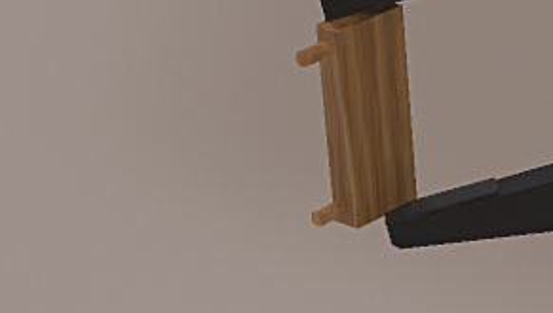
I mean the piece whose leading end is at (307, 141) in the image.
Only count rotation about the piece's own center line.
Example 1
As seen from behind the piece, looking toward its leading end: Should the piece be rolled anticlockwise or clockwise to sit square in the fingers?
clockwise
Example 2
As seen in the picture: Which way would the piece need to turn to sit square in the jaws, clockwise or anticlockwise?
anticlockwise
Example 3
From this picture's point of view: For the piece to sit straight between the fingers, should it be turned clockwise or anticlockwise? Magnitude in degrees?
anticlockwise, 15.9°
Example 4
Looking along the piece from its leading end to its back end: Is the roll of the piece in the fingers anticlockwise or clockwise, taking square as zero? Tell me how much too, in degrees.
clockwise, 15.9°
